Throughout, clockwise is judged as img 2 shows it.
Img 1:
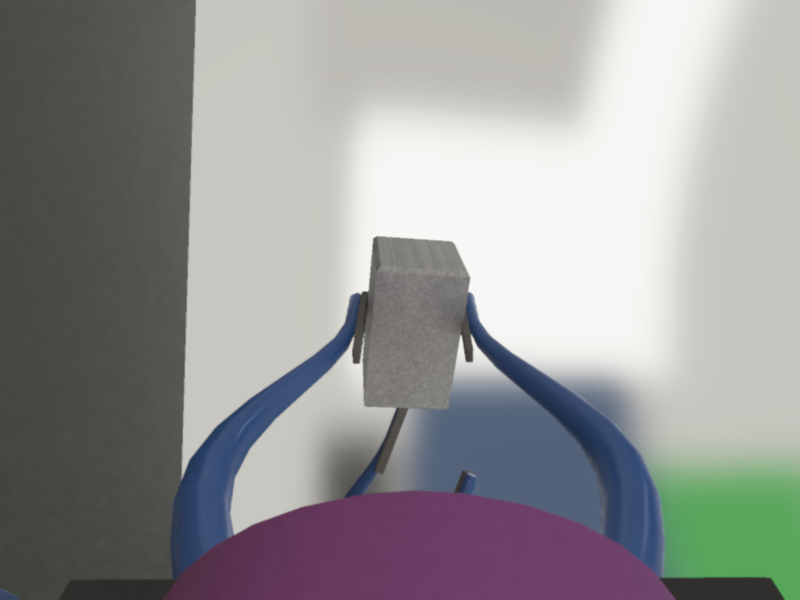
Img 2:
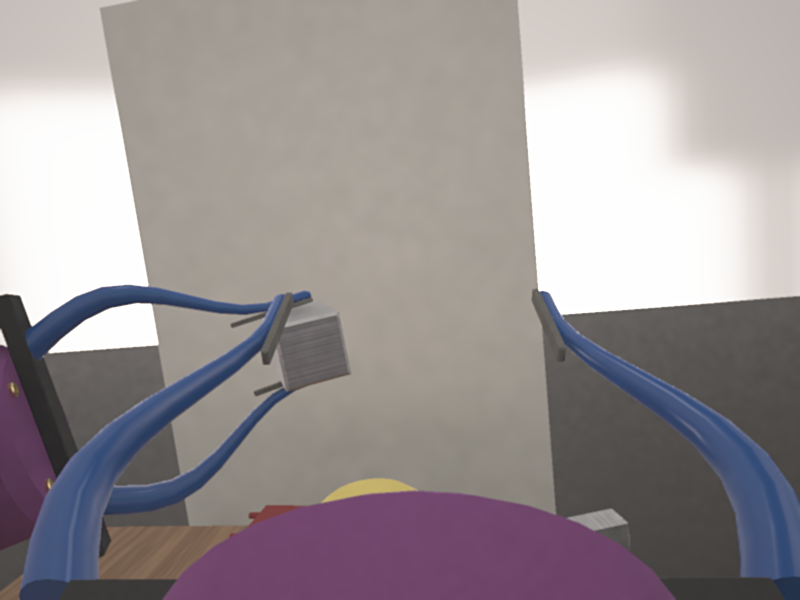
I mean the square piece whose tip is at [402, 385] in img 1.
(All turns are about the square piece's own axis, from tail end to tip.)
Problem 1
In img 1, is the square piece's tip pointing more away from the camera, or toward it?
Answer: away
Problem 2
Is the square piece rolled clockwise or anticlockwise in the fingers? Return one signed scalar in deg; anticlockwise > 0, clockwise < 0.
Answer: -5.4
